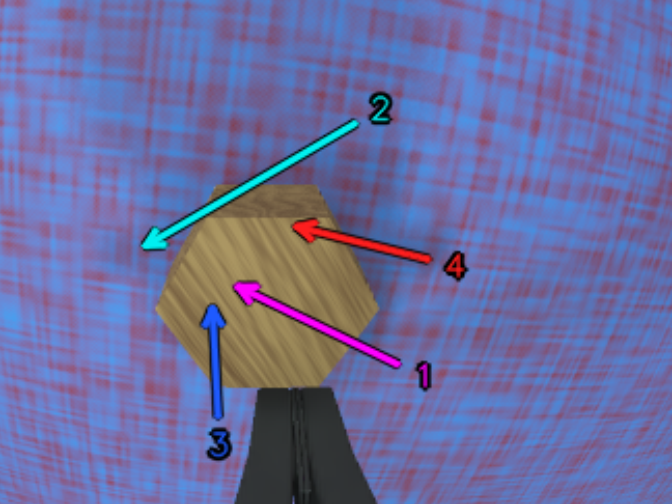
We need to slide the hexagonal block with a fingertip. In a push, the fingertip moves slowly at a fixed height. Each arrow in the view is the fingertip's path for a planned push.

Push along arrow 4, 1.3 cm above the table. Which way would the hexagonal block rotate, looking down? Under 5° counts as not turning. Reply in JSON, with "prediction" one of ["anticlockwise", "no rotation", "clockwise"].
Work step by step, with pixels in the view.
The push goes from (427, 259) to (297, 226).
In the view, it goes mostly left.
The center of mass is at (266, 285).
The push's line passes above the center of mass.
Pushing left, above the center of mass, turns it counterclockwise.
Answer: {"prediction": "anticlockwise"}
